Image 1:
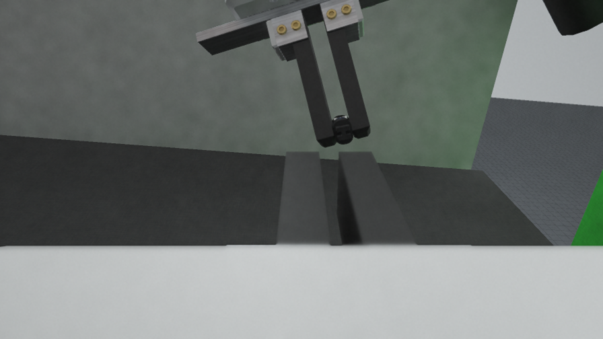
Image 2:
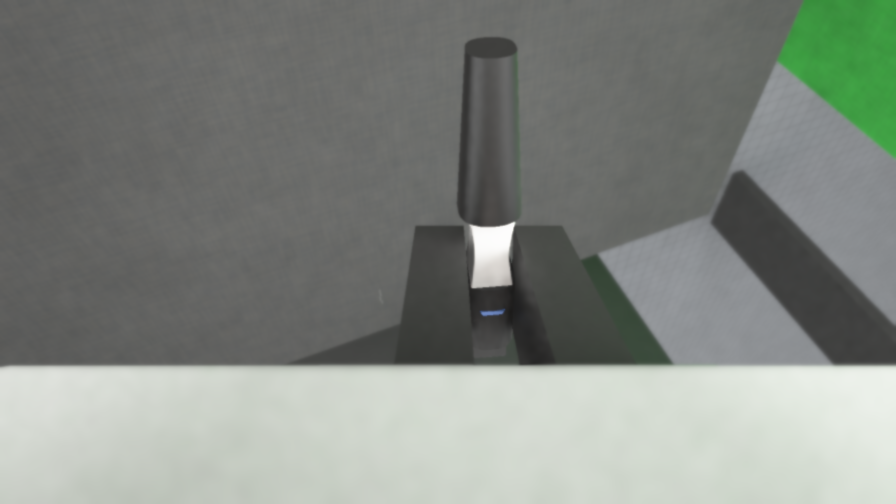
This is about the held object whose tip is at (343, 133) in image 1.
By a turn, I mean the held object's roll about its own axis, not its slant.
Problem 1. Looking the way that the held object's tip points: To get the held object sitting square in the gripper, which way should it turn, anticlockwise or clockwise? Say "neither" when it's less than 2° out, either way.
Clockwise

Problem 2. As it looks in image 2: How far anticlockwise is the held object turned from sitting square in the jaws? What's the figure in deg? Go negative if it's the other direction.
5
